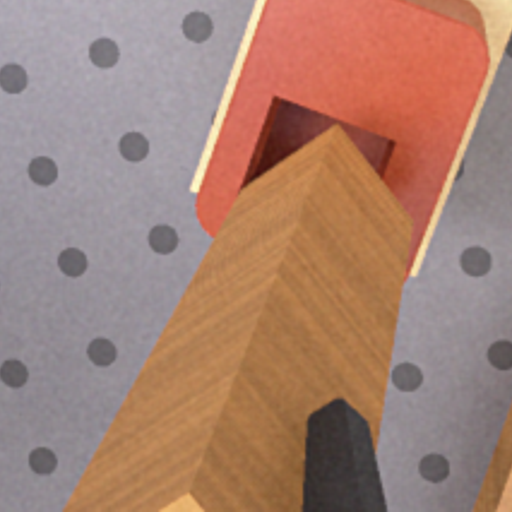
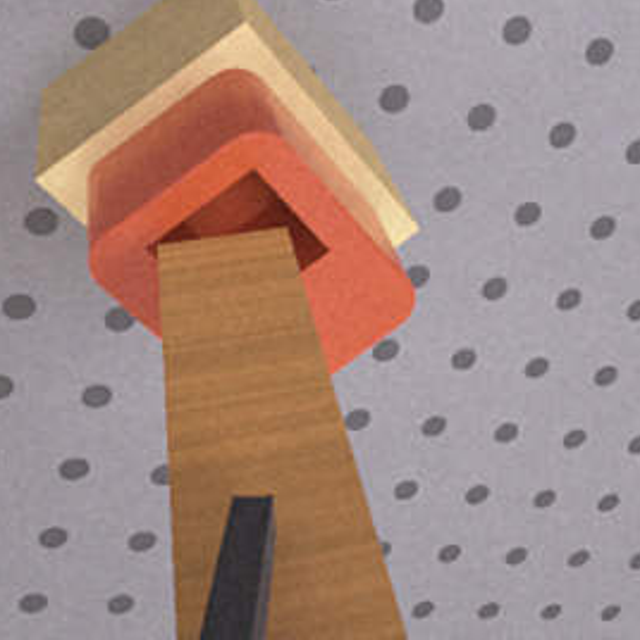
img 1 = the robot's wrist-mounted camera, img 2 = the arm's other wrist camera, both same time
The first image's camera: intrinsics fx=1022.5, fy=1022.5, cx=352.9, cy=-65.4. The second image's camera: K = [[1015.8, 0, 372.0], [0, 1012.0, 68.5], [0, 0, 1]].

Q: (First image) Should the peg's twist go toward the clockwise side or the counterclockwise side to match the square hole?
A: counterclockwise

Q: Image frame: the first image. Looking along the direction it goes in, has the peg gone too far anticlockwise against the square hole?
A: No

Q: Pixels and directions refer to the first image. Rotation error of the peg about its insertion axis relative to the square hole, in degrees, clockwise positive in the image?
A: +32.9

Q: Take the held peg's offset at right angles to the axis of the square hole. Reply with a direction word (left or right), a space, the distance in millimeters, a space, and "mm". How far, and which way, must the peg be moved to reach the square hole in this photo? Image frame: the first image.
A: left 4.7 mm

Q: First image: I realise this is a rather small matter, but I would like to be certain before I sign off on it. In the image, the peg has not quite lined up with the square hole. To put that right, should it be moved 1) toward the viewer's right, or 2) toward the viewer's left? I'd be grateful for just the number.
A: 2

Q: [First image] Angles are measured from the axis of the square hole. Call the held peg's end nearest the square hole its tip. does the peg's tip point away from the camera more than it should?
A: no
